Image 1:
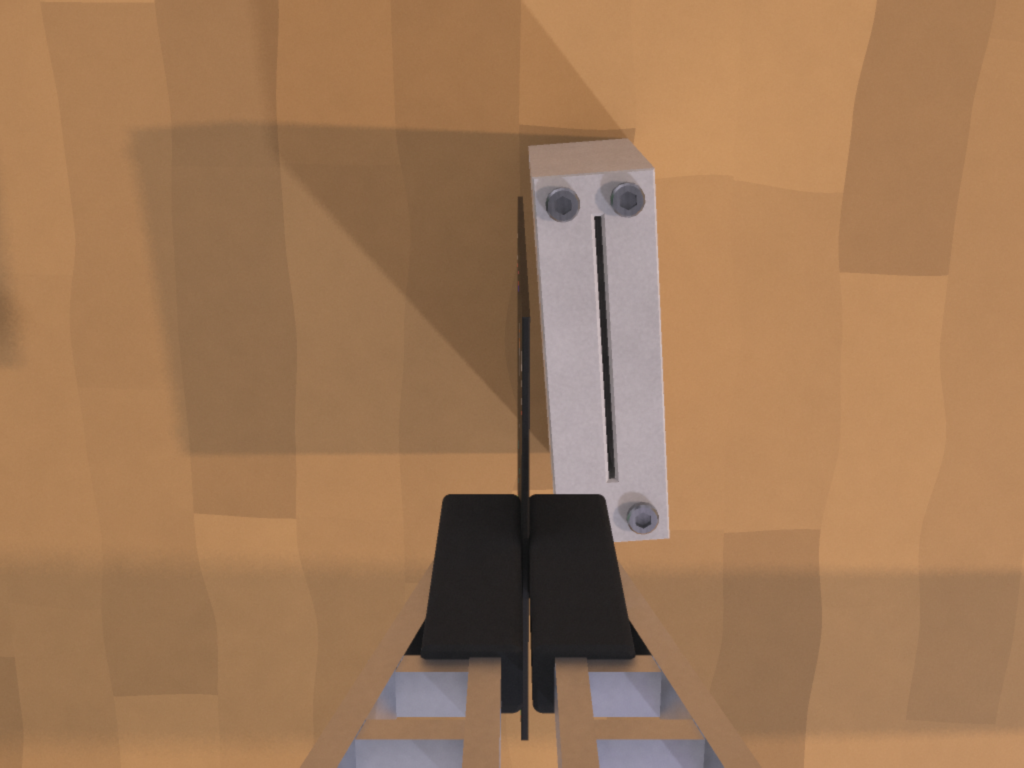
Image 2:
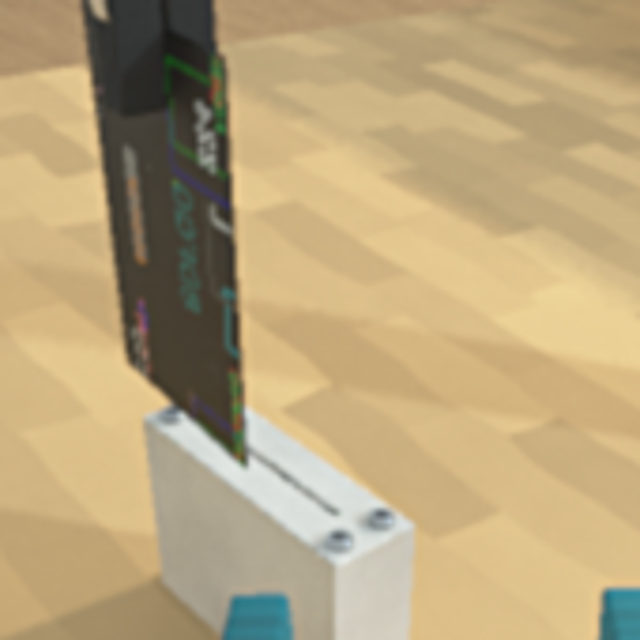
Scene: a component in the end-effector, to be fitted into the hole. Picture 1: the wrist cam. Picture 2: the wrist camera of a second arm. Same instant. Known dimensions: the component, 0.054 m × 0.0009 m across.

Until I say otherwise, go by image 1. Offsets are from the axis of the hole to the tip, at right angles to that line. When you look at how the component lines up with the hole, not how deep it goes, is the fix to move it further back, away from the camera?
Yes
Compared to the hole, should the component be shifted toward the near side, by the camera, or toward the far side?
Toward the far side, 9 mm.
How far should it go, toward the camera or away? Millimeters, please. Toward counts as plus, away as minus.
-9 mm
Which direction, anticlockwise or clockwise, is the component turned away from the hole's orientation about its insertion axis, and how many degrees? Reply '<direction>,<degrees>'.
clockwise,4
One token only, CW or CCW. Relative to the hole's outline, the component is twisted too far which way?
CW
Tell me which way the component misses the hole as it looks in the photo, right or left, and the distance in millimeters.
Left, 16 millimeters
